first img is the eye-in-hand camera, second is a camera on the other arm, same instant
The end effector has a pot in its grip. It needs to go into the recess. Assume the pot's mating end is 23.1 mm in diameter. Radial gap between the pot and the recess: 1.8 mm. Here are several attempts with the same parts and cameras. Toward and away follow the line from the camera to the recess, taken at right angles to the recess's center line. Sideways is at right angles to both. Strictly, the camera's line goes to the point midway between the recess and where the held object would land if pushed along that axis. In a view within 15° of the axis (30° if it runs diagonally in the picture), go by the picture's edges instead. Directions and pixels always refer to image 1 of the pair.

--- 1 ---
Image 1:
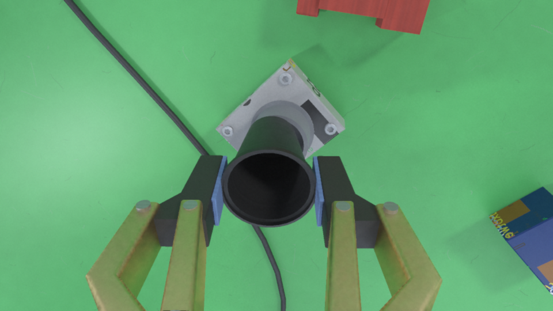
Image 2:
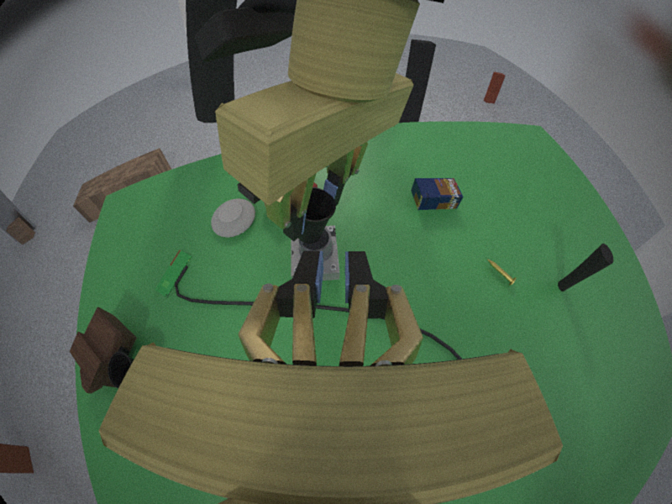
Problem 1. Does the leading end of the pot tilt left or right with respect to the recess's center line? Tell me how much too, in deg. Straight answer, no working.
left, 9.7°

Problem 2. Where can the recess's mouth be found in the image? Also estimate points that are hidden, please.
(276, 144)

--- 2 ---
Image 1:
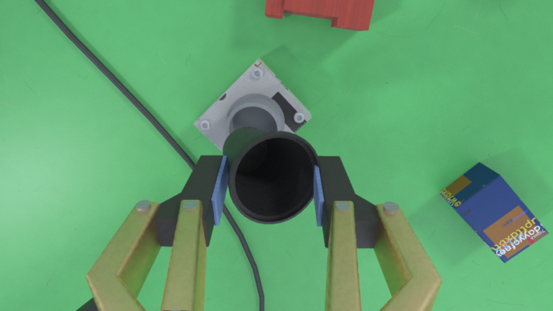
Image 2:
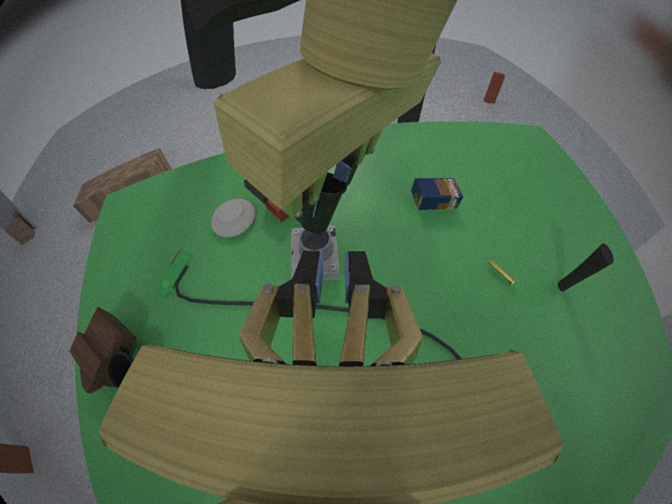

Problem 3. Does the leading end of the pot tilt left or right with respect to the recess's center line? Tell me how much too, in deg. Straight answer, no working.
left, 20.2°

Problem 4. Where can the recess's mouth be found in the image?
(253, 130)

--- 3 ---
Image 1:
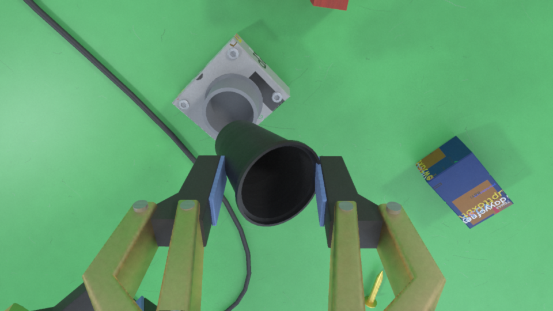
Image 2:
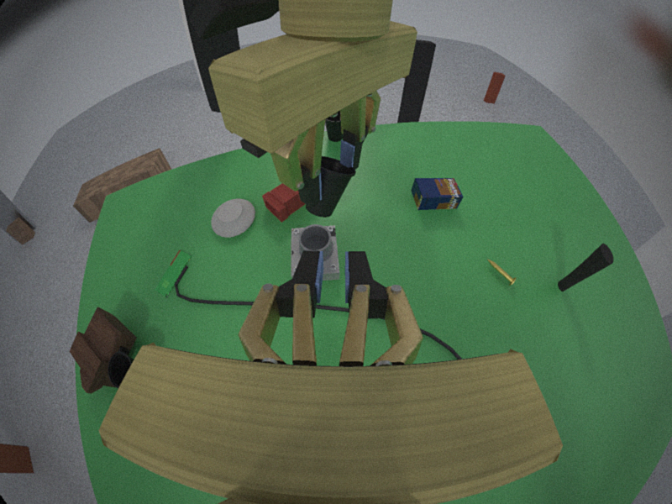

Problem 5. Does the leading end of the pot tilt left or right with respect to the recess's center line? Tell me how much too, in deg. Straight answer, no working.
left, 27.8°

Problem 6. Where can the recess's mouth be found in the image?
(229, 114)

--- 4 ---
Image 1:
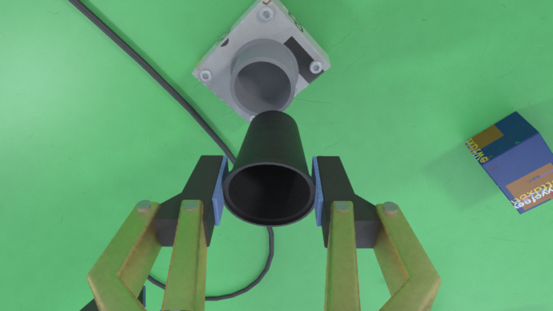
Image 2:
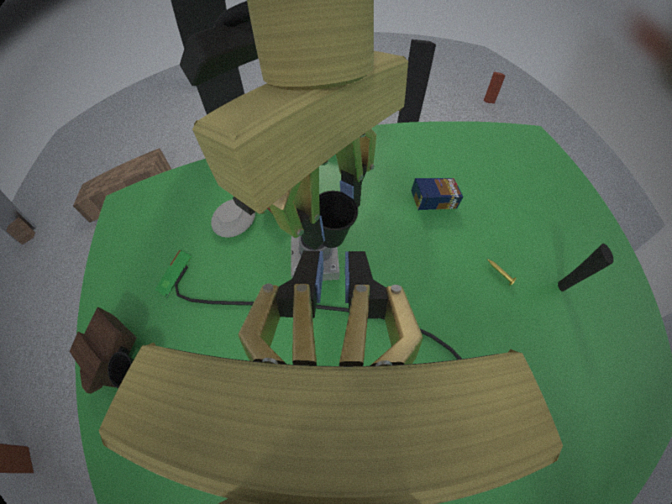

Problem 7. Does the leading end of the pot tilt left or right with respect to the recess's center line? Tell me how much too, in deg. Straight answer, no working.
right, 0.2°

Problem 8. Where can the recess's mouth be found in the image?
(262, 88)

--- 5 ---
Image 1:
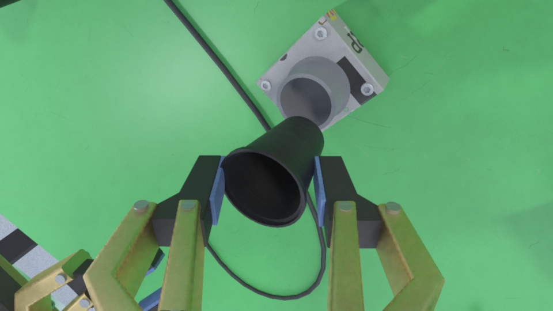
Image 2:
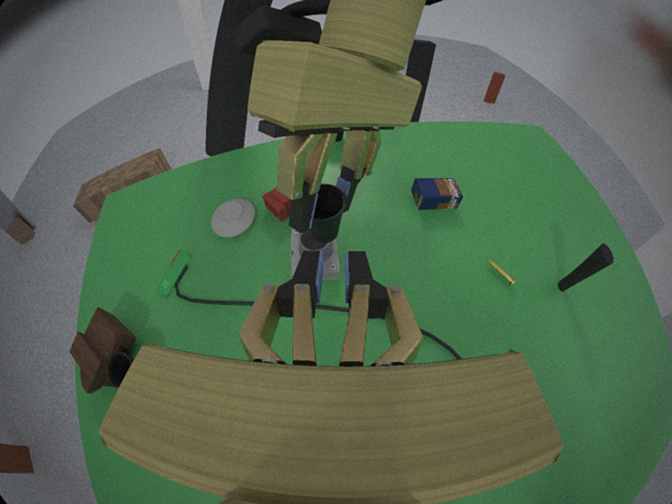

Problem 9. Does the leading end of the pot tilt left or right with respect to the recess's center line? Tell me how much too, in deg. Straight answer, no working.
right, 0.9°

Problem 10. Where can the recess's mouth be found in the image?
(305, 103)
